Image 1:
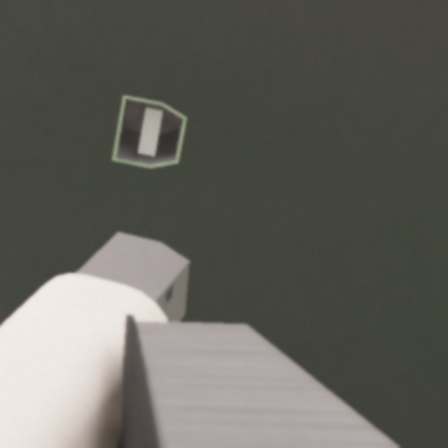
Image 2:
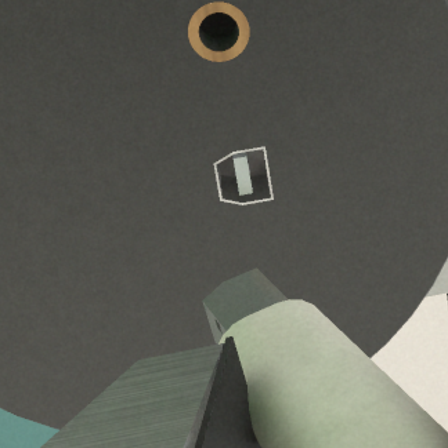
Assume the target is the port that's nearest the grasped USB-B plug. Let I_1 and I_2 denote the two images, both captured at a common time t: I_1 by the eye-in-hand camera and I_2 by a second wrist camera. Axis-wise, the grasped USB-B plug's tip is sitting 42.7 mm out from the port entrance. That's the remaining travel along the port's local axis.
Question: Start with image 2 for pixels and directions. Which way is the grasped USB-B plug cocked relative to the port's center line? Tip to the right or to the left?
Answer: Left
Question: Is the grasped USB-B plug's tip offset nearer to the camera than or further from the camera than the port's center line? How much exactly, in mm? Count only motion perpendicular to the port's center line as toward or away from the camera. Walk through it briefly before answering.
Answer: Image 2: tip at (236, 308), port at (243, 177)
Image 1: tip at (151, 277), port at (149, 134)
Let g be the gap along the axis, d the offset away from image 2's camera, and s the offset to the right in image 2
s ≈ -2.6 mm
In image 2 it looks 15.4 mm out along the axis: 0.33 g + 0.94 d + 0.02 s = 15.4
In image 1 it looks 13.6 mm out along the axis: 0.35 g - 0.94 d - 0.06 s = 13.6
Solving: g = 42.5 mm, d = 1.5 mm
Final answer: 1.5 mm further
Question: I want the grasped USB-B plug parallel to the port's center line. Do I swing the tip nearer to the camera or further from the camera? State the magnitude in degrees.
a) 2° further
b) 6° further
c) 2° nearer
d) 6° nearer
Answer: c
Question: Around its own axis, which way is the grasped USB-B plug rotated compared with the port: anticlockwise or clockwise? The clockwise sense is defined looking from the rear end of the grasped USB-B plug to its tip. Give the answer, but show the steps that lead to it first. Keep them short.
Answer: Across its tip, its midline runs from (208, 320) to (264, 296)
Matched to the port, that would run from (207, 317) to (264, 299)
So it's rolled about 6° anticlockwise
Final answer: Anticlockwise
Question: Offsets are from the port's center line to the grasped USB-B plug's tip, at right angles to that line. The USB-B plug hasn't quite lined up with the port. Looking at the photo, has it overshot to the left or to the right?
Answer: It has overshot to the left.
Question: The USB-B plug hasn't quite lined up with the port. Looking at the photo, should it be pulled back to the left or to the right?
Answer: It should be pulled back to the right.
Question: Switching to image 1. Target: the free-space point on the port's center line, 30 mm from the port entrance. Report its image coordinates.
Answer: (132, 228)
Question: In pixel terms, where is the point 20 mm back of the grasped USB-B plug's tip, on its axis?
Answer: (67, 372)
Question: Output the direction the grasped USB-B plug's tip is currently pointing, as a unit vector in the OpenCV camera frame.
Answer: [0.47, -0.21, 0.86]
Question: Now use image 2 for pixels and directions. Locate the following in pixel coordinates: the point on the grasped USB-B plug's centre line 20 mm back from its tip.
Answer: (298, 380)
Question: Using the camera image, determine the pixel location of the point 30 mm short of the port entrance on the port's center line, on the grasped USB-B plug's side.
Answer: (252, 252)
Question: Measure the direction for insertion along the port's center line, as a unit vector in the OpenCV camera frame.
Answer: [-0.15, -0.23, 0.96]
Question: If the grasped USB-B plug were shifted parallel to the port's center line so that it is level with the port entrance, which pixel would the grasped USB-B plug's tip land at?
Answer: (227, 187)
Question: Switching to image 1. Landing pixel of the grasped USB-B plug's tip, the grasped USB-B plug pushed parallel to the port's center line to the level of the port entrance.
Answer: (172, 129)
